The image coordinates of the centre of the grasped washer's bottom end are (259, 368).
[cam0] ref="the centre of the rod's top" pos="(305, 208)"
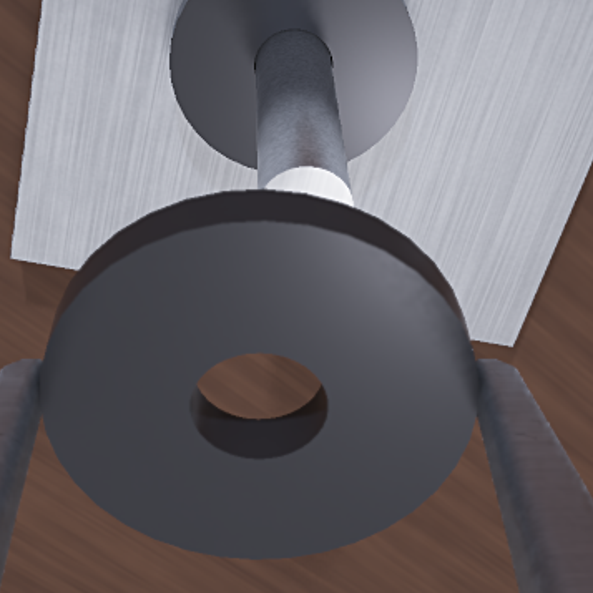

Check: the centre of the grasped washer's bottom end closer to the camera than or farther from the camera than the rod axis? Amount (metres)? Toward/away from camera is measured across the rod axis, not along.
0.006 m closer
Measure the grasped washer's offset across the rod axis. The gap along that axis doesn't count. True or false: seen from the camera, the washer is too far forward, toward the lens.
True
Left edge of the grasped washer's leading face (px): (51, 377)
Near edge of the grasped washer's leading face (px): (246, 187)
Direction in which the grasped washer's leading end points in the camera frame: [0.00, -0.53, 0.85]
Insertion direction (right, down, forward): [-0.01, -0.53, 0.85]
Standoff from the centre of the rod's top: 0.039 m
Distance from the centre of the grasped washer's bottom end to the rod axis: 0.008 m
